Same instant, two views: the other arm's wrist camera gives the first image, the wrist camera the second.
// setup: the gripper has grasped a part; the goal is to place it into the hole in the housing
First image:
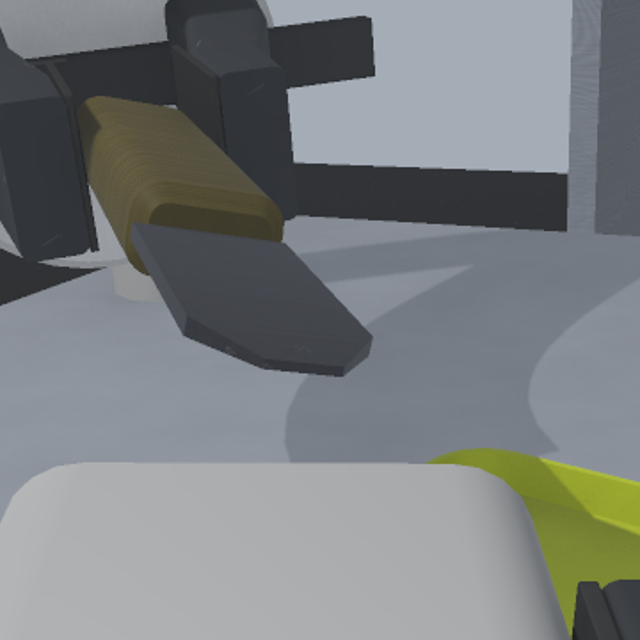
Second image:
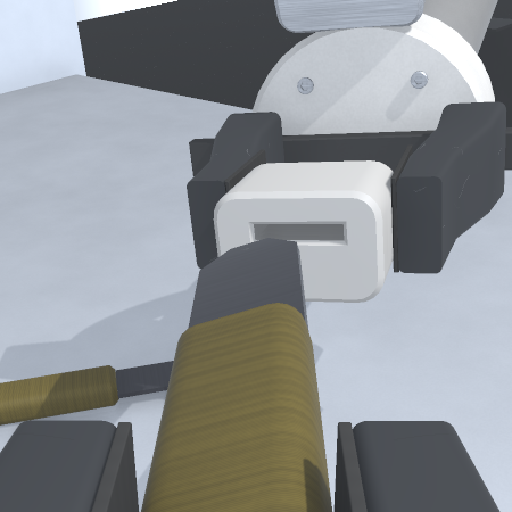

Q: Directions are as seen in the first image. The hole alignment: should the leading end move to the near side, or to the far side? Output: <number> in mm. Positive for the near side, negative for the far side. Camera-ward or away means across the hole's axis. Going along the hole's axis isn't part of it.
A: -6
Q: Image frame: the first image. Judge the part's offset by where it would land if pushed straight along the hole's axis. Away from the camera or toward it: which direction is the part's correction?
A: Away from the camera.
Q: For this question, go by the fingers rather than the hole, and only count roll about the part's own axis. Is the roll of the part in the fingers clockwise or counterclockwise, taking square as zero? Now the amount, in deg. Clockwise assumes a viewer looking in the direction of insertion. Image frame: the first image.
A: Counterclockwise, 17°
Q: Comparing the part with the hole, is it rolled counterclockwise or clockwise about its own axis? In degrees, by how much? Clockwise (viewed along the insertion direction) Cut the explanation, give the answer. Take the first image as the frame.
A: Counterclockwise, 12°
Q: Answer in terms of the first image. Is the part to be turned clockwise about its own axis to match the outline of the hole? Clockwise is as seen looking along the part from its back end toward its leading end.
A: Yes
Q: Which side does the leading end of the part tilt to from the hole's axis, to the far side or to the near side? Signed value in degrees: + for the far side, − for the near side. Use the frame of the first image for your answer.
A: -1
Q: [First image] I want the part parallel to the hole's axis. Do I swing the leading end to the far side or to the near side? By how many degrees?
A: Far side, 1°
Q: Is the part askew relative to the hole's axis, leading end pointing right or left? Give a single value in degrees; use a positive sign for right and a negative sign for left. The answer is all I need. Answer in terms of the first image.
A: 16
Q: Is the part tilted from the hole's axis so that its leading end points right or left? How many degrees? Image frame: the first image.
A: Right, 16°
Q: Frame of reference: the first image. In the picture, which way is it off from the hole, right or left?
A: right
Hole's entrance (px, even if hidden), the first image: [262, 567]
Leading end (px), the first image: [304, 368]
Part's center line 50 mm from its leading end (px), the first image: [192, 218]
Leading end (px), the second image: [250, 245]
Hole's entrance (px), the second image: [297, 233]
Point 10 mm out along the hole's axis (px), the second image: [285, 249]
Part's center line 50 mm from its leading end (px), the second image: [243, 377]
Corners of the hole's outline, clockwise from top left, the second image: [252, 225], [342, 225], [343, 241], [254, 241]
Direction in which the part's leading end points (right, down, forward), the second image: [0.01, -0.42, 0.91]
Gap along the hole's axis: 23 mm
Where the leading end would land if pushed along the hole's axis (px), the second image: [282, 208]
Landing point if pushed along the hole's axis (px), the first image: [302, 497]
